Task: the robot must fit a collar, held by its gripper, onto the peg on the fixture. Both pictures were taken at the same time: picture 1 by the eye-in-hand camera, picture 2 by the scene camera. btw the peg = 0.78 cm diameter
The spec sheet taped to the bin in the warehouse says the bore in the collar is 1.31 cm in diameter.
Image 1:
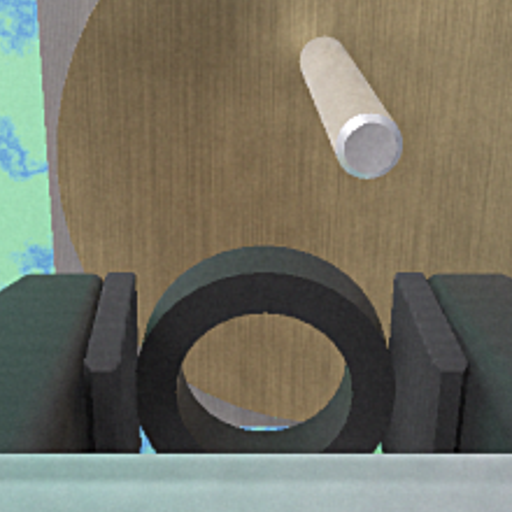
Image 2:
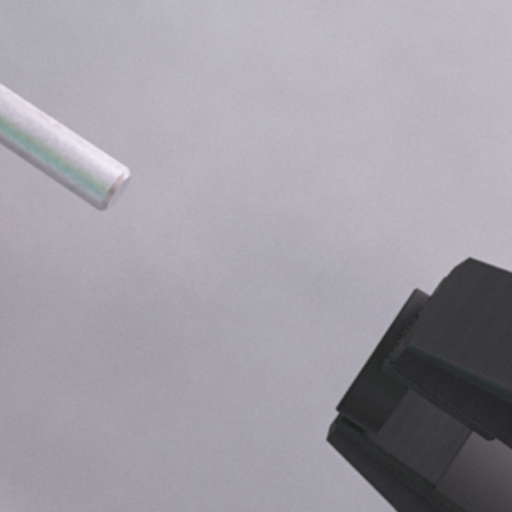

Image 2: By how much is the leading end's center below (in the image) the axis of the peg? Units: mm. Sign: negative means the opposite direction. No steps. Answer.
-1.7

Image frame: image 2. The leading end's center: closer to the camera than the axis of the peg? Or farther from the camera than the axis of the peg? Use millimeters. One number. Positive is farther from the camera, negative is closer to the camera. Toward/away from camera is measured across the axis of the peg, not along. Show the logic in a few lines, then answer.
Image 2: leading end at [374, 348], peg at [118, 193]
Image 1: leading end at [263, 359], peg at [370, 148]
Let g be the gap along the axis, d the offset away from image 2's camera, and s the offset downward in image 2
s ≈ -1.7 mm
In image 2 it looks 39.6 mm out along the axis: 0.98 g + 0.18 d = 39.6
In image 1 it looks -15.1 mm across the axis (right is positive): 1.0 d - 0.05 s = -15.1
Solving: g = 43.2 mm, d = -15.2 mm
Answer: -15.2

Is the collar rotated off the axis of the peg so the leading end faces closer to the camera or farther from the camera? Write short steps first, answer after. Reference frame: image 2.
If it were straight, the collar would be seen about 91° from end-on
It's seen about 90° from end-on
Its rear end leans 91 - 90 = 1° closer to the camera, so its leading end points farther from the camera
Answer: Farther
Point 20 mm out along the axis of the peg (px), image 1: [399, 202]
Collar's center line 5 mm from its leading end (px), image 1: [263, 387]
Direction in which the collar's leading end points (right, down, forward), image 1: [0.04, -0.38, 0.92]
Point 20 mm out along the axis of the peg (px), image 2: [229, 266]
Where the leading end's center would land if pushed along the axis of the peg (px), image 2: [109, 172]
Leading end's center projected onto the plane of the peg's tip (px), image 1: [246, 193]
